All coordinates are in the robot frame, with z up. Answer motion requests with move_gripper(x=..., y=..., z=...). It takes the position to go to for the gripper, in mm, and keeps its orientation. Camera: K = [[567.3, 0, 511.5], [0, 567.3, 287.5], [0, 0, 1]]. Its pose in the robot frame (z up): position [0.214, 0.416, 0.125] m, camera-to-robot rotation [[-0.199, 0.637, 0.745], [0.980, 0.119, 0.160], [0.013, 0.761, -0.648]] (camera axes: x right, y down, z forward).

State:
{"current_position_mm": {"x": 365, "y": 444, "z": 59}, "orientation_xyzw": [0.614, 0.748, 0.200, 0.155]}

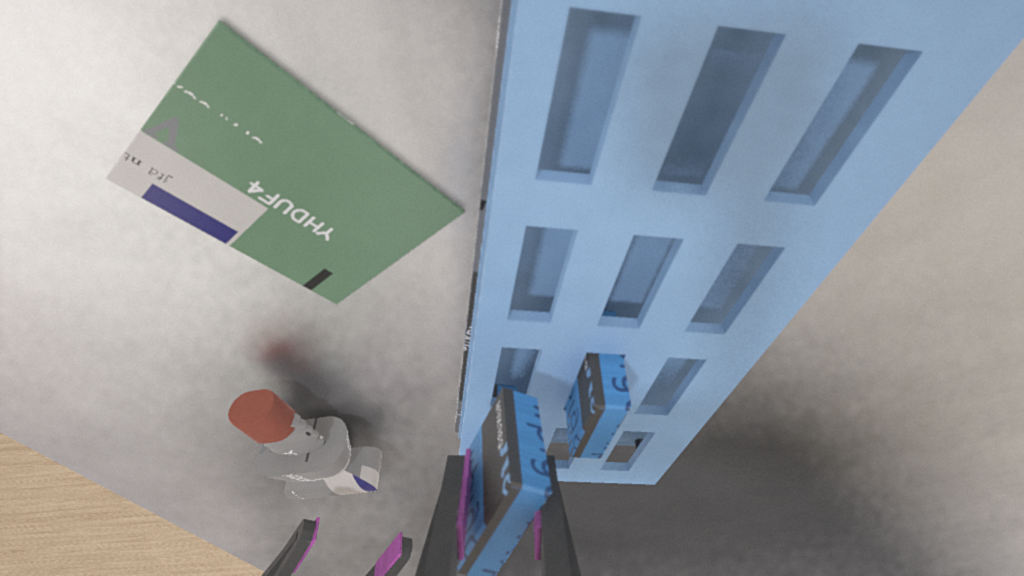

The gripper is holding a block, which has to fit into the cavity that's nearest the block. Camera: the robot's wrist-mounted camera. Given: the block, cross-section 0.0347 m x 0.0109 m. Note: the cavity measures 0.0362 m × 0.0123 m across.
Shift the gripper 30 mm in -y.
move_gripper(x=365, y=414, z=59)
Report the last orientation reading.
[0.614, 0.748, 0.200, 0.155]
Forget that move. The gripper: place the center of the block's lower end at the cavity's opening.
move_gripper(x=364, y=450, z=40)
